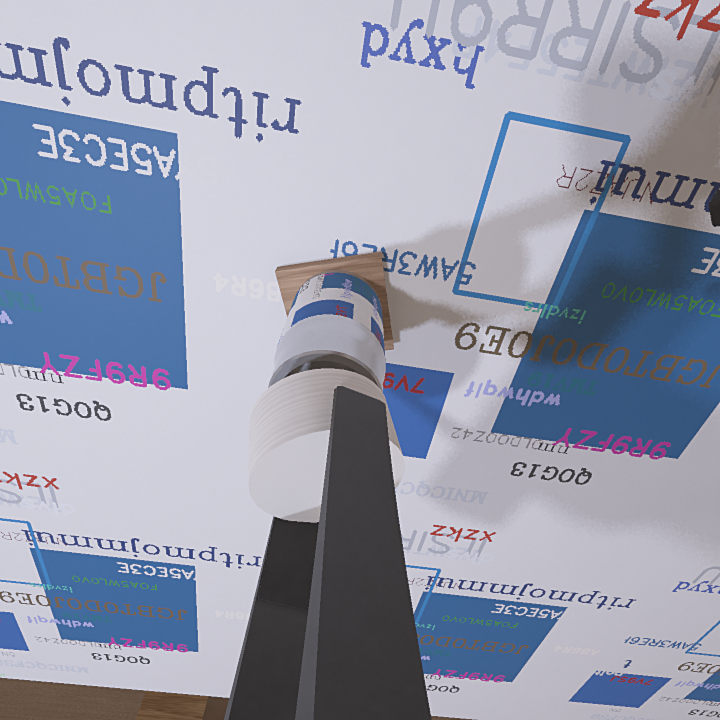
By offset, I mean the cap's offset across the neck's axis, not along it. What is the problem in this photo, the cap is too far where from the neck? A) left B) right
A
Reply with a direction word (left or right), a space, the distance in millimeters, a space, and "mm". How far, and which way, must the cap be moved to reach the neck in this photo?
right 1 mm
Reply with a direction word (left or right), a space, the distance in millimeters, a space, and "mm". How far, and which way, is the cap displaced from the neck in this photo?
left 1 mm
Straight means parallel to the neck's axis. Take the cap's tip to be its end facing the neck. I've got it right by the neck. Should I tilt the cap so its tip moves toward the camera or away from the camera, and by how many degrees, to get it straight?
Tip away from the camera, 8°
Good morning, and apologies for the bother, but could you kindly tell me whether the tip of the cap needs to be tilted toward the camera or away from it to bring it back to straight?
Away
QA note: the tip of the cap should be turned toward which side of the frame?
Right
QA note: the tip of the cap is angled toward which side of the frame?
Left
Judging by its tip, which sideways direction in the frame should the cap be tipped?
Right
